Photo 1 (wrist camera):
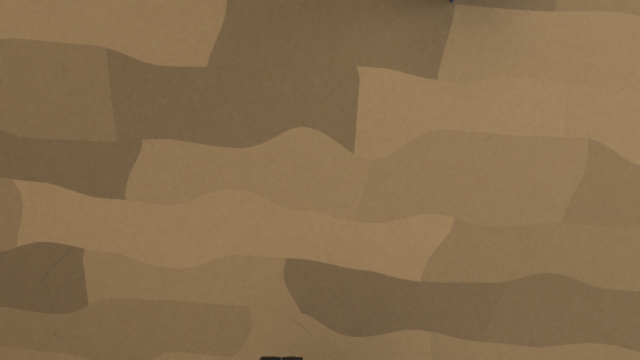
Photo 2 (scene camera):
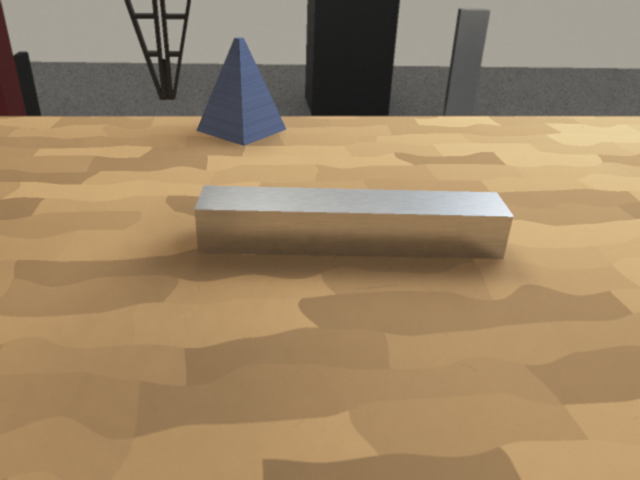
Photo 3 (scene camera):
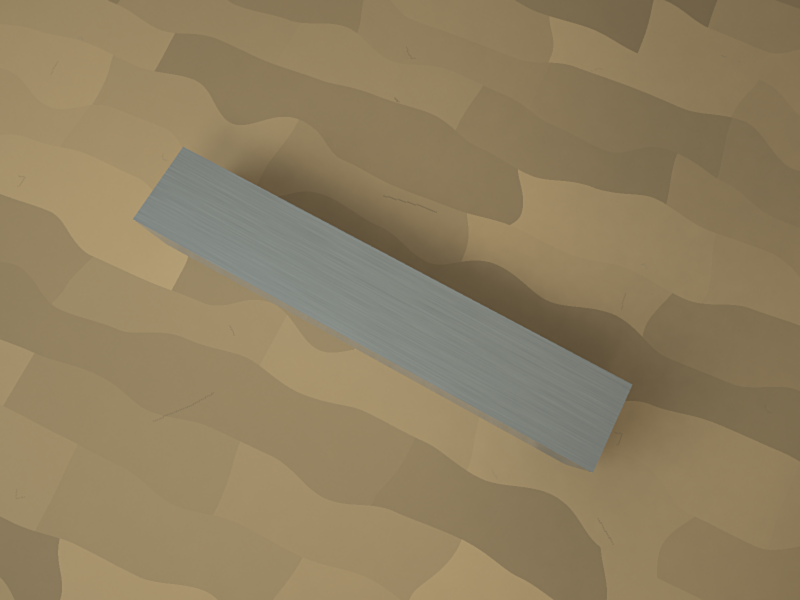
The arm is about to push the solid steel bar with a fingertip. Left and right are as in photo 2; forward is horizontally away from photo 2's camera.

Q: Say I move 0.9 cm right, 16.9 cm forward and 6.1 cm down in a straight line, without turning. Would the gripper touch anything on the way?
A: Yes
